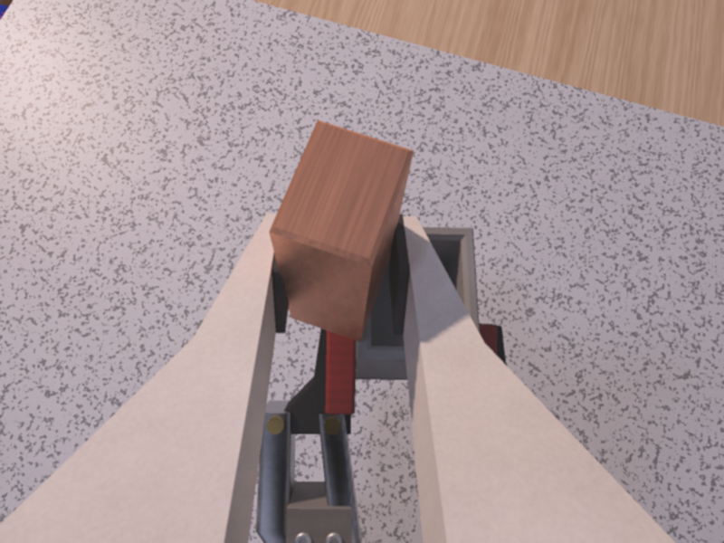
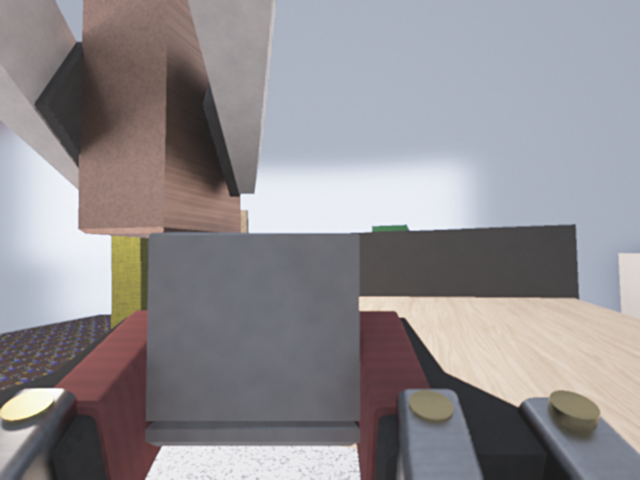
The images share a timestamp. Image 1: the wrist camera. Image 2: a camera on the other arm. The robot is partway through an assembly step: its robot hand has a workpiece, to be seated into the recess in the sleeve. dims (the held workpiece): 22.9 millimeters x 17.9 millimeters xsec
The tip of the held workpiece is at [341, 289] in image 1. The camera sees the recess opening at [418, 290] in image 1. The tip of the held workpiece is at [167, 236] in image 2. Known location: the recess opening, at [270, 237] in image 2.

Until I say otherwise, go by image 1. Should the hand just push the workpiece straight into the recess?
No. Turn the workpiece 19 degrees anticlockwise, as seen from its rear end. Move the workpiece 0.0190 m to the right and 0.0039 m further from the camera. Then push it straight in.
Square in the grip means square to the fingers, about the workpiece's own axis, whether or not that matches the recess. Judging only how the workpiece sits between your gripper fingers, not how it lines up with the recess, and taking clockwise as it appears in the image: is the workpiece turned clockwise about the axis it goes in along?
Yes
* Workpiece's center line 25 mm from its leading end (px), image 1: [342, 252]
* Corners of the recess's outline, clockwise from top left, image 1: [371, 236], [461, 238], [467, 346], [371, 345]
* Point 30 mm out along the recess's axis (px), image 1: [435, 244]
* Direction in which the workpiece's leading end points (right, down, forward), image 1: [-0.04, 0.34, 0.94]
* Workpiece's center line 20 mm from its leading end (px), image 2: [169, 132]
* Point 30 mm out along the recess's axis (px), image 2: [270, 82]
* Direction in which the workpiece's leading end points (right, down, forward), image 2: [0.00, 1.00, -0.04]
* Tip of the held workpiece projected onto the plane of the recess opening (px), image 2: [167, 237]
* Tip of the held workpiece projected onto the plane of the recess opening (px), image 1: [341, 289]
